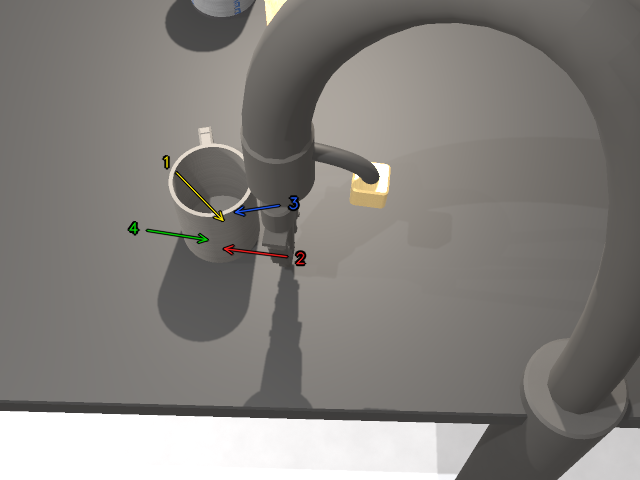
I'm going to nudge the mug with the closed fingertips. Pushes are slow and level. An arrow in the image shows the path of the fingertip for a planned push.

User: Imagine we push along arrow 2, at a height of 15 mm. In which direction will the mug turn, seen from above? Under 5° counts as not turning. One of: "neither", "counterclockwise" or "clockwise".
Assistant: clockwise
